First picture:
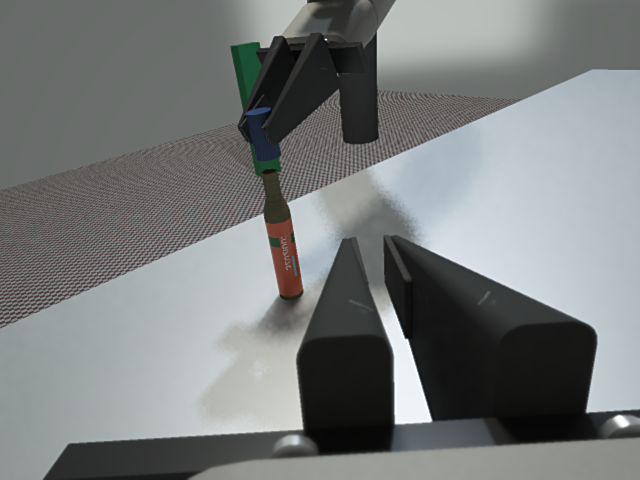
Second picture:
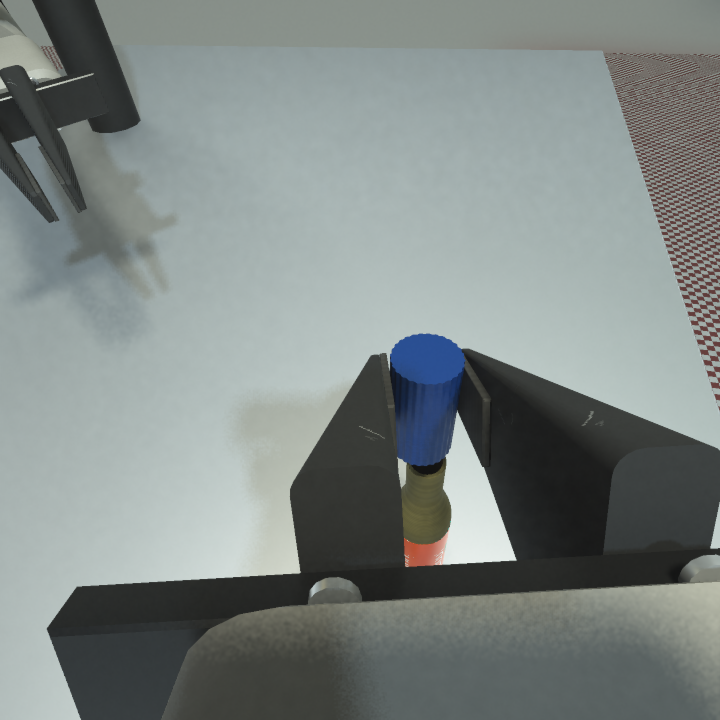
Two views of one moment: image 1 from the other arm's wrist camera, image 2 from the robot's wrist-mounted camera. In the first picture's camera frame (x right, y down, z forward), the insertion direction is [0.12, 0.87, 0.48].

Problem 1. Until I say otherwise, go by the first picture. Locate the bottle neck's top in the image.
(269, 171)

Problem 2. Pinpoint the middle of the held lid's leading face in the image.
(269, 156)

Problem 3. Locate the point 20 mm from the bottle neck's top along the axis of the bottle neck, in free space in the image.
(264, 142)

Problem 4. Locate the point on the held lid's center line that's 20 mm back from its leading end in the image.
(262, 127)

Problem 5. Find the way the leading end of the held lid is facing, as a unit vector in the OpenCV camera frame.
[0.16, 0.85, 0.51]

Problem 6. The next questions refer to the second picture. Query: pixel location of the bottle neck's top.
(426, 460)

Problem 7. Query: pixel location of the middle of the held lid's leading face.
(419, 439)

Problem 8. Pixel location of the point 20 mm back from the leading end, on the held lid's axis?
(424, 389)

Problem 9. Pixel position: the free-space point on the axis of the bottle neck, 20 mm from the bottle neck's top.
(430, 418)

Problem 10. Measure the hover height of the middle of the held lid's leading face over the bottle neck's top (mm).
10.6 mm

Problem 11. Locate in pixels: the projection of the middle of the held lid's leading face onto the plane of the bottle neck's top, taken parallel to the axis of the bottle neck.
(418, 460)

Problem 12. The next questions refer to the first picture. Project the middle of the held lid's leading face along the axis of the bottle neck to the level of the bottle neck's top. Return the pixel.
(271, 171)

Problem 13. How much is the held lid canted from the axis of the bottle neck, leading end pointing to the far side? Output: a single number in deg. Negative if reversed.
+1.3

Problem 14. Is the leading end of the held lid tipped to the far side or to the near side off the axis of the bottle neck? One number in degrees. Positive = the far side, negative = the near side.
+1.3

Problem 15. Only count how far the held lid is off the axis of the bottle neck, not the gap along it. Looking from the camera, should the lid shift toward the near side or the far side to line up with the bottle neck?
Far side

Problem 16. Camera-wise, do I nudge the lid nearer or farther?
farther

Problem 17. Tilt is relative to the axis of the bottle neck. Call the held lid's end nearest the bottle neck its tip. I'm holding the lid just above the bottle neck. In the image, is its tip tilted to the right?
Yes

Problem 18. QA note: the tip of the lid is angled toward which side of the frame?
Right

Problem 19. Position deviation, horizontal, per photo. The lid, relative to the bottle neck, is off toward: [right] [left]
Right

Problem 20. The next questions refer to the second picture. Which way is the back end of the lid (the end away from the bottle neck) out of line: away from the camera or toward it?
Away from the camera
